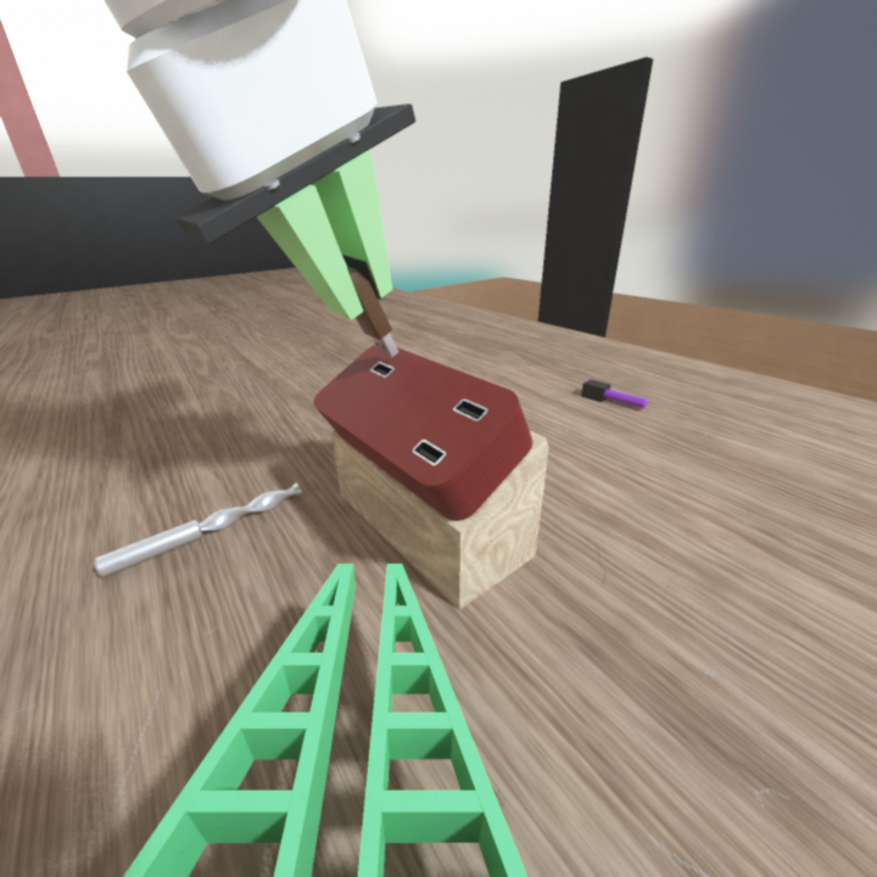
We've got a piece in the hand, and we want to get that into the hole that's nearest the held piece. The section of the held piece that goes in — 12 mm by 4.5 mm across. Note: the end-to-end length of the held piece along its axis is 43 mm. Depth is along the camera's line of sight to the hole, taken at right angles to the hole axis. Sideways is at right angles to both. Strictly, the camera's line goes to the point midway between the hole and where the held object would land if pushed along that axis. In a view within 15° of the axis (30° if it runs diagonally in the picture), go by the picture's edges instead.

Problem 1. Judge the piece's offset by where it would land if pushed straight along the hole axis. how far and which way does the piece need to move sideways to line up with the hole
7.0 mm left
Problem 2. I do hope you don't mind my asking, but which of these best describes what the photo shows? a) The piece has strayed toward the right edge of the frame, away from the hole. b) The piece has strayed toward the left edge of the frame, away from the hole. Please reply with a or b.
a
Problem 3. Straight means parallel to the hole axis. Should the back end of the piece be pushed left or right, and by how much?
Left, 2.6°
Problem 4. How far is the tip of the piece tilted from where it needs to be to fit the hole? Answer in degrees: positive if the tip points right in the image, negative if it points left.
-2.6°
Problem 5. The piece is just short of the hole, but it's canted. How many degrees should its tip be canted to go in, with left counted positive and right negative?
-2.6°
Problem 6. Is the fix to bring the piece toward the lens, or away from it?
Toward the lens, 2.6 mm.
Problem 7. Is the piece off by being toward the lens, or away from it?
Away from the lens, 2.6 mm.
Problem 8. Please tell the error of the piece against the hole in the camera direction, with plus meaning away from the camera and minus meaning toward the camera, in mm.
+2.6 mm
